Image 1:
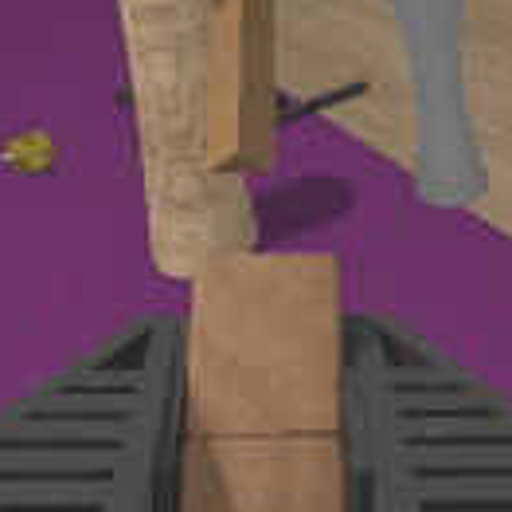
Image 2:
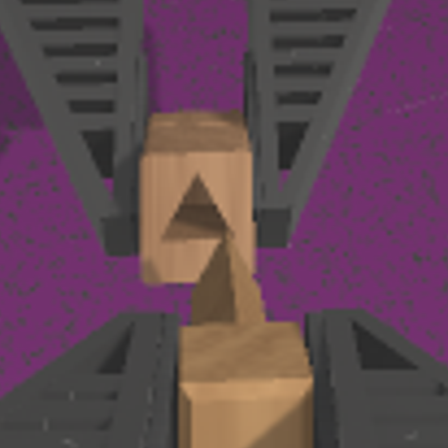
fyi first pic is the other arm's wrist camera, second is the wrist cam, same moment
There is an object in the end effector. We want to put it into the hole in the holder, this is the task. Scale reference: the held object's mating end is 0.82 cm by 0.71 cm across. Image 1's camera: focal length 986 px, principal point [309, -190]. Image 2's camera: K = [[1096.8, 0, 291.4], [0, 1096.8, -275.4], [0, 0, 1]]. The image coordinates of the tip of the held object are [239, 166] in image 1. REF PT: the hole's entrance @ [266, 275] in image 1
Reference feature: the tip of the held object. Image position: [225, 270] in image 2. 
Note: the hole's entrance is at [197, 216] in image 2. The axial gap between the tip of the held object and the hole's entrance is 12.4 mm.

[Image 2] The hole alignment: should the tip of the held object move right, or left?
Left
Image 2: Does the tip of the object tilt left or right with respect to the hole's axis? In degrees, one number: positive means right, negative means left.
-1
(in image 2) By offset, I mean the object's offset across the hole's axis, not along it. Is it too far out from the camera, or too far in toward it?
Too far out from the camera, 2 mm.
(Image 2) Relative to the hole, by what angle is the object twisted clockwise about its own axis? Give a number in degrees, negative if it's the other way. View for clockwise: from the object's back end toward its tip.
1
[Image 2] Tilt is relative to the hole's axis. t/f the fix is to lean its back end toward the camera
false
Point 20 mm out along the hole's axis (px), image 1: [269, 95]
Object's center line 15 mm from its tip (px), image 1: [242, 44]
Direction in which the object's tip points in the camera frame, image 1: [0.02, 0.79, -0.61]
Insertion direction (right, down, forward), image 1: [0.01, 0.77, -0.63]
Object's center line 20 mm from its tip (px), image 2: [233, 338]
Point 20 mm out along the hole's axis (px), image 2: [197, 275]
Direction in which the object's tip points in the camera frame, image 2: [-0.10, 0.14, 0.99]
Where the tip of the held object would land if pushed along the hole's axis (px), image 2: [223, 234]
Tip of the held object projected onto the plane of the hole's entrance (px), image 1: [235, 281]
